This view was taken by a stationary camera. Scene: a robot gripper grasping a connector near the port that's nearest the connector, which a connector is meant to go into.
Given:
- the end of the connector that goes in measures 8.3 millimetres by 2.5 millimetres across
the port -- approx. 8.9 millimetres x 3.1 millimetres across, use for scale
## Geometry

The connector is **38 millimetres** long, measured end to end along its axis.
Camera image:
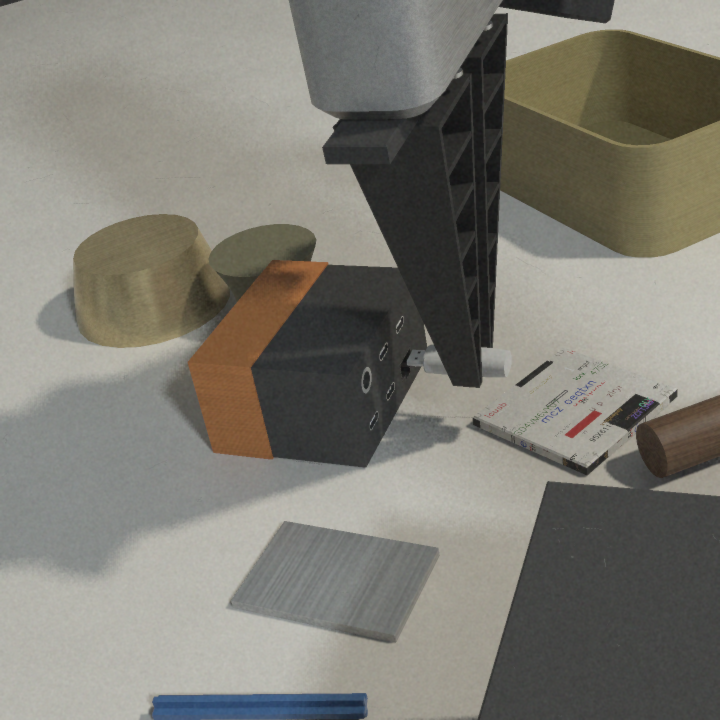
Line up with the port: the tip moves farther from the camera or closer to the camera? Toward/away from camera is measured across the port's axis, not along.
farther
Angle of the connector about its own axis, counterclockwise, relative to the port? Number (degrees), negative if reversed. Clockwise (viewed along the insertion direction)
+4
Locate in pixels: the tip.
(409, 357)
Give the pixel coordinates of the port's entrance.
(383, 351)
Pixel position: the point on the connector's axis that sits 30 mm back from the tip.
(487, 362)
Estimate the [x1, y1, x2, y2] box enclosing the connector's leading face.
[406, 349, 413, 365]
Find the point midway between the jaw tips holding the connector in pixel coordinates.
(472, 371)
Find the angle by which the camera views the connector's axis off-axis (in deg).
70 degrees
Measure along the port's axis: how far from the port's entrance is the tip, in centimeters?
1.1 cm
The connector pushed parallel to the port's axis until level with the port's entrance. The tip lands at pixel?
(381, 355)
